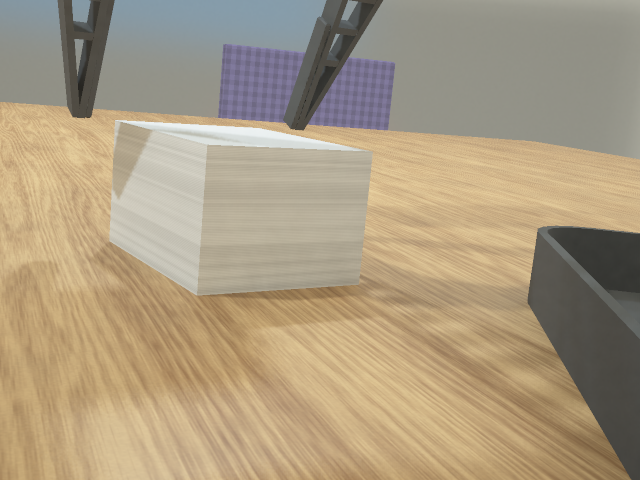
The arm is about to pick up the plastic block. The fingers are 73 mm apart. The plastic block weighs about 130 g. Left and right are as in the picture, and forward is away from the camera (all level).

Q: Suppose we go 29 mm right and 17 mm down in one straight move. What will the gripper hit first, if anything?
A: The plastic block
